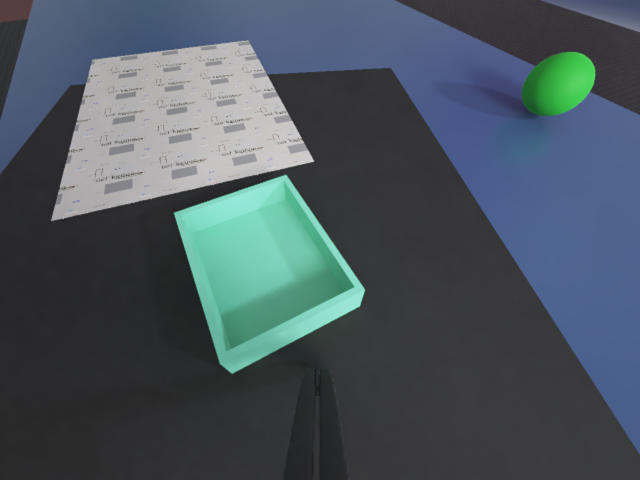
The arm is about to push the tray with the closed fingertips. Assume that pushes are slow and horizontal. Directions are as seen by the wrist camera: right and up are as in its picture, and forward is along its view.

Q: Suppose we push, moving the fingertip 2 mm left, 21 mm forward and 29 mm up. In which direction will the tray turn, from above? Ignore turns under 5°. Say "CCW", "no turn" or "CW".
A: CCW
